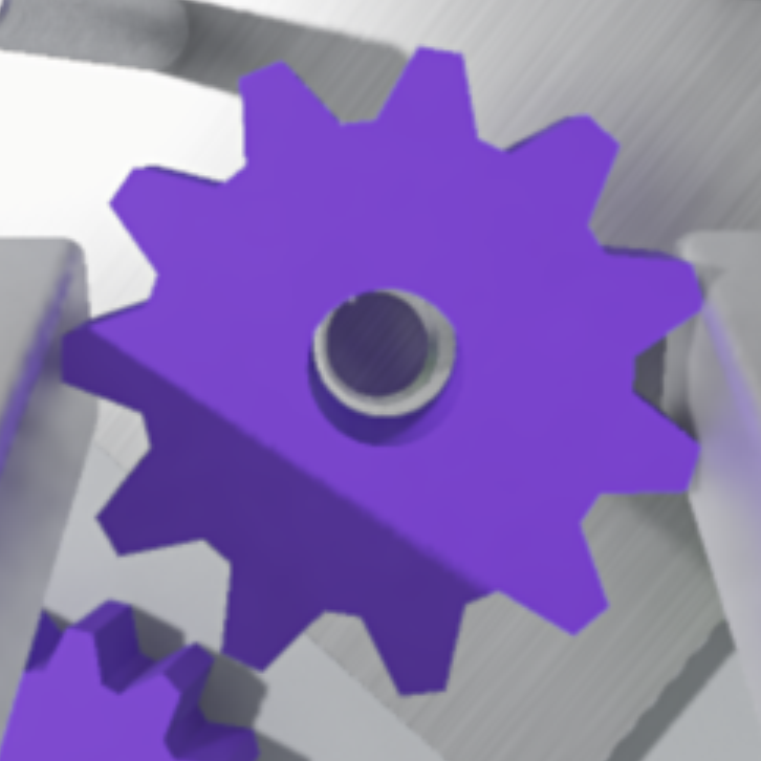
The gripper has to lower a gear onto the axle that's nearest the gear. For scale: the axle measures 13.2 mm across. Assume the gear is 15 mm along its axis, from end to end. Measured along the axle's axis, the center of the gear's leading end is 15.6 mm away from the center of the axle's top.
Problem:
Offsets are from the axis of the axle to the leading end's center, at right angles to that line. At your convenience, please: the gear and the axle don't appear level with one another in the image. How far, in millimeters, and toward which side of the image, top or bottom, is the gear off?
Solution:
Toward the top, 2 mm

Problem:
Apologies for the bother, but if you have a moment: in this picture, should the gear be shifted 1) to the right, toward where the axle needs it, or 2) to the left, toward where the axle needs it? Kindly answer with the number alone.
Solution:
2

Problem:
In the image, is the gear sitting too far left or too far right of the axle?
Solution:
Right

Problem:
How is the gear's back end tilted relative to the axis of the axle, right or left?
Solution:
right
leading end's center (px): [384, 344]
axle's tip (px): [376, 344]
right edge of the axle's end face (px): [428, 345]
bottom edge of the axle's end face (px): [376, 397]
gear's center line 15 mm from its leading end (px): [385, 367]
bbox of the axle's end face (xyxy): [325, 290, 428, 397]
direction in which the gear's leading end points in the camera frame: [-0.01, 0.03, 1.00]
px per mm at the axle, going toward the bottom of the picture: 9.5
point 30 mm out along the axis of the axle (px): [300, 386]
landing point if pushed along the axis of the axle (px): [416, 326]
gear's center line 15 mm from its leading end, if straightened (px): [347, 366]
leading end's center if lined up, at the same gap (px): [340, 363]
